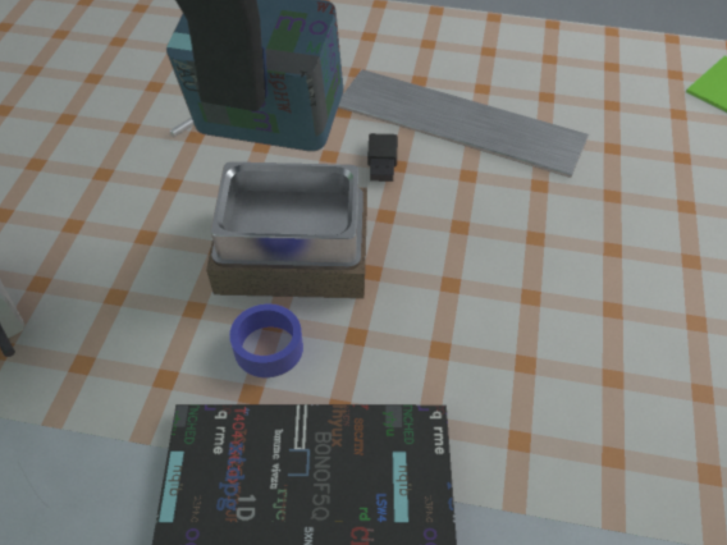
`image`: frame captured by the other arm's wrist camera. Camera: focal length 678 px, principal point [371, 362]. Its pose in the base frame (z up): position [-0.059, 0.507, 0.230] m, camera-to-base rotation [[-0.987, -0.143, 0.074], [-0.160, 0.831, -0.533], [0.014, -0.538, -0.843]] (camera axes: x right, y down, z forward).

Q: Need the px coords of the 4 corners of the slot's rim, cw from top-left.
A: [231, 166], [349, 169], [346, 231], [219, 228]
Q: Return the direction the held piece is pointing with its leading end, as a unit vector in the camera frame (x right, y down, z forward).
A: [0.04, 0.40, 0.91]
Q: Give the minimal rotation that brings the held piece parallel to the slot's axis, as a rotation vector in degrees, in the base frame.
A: [9, -2, 0]
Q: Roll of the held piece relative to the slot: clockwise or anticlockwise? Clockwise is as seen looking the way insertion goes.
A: clockwise
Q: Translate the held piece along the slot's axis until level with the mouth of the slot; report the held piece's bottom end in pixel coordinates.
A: [281, 190]
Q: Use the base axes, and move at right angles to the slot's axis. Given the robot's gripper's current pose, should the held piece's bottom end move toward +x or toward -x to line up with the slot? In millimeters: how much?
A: 4 mm -x
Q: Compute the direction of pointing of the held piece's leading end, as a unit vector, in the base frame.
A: [-0.03, -0.16, -0.99]
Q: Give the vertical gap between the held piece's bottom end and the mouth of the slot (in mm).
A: 42
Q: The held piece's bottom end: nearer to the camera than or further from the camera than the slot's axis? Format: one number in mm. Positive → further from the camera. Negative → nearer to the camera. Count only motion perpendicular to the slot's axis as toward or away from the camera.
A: 5
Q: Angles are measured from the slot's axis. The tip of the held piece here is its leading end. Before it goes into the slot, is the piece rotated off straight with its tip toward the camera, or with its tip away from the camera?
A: It's rotated with its tip away from the camera.
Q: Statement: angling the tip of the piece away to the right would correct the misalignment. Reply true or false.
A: false
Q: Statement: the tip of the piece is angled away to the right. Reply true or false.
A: true
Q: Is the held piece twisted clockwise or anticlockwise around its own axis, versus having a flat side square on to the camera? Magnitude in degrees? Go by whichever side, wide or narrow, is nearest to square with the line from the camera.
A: 27° clockwise
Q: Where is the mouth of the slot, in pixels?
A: [287, 198]
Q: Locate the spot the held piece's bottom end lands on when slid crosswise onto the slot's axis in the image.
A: [276, 114]
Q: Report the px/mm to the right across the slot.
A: 2.4
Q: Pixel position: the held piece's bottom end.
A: [270, 107]
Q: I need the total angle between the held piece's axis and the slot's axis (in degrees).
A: 9
